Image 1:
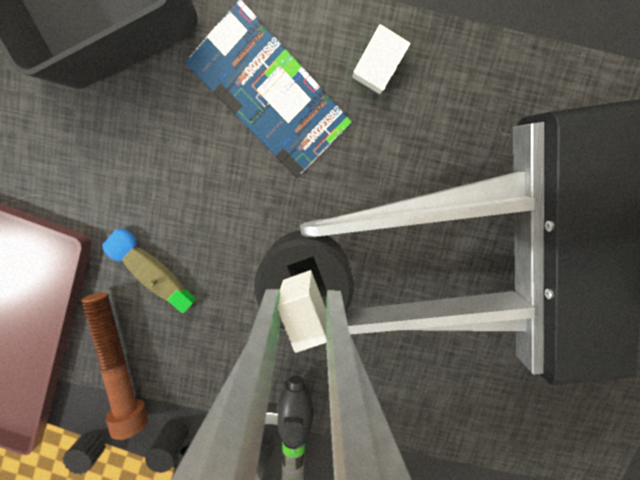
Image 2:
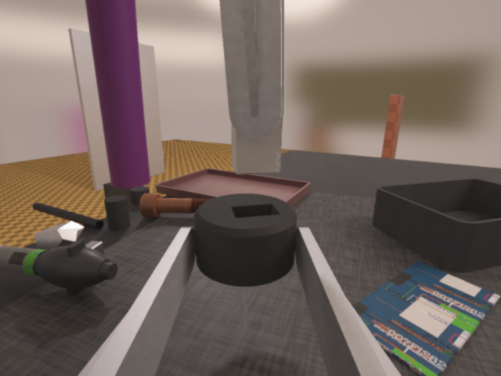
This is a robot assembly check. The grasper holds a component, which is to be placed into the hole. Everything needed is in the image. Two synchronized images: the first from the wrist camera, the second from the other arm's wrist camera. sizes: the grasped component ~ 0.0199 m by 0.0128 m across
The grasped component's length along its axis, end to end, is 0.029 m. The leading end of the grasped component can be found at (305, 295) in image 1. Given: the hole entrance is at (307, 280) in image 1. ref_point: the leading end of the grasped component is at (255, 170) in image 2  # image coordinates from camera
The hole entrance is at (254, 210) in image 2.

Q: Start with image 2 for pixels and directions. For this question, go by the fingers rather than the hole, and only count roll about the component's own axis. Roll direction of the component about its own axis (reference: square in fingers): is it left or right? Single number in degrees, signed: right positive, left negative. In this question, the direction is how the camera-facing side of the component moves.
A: 22
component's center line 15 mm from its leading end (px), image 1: (303, 309)
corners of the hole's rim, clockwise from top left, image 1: (286, 265), (313, 256), (328, 294), (301, 304)
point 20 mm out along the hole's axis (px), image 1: (306, 295)
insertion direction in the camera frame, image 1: [0.00, -0.21, 0.98]
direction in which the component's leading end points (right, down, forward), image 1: [0.00, -0.21, 0.98]
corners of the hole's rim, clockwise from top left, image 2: (230, 206), (271, 203), (280, 214), (235, 218)
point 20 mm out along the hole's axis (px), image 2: (255, 170)
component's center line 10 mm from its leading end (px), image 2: (255, 148)
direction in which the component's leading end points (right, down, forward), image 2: [-0.01, 0.95, 0.31]
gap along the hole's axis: 19.8 mm
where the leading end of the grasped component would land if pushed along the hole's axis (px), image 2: (254, 210)
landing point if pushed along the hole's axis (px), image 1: (307, 280)
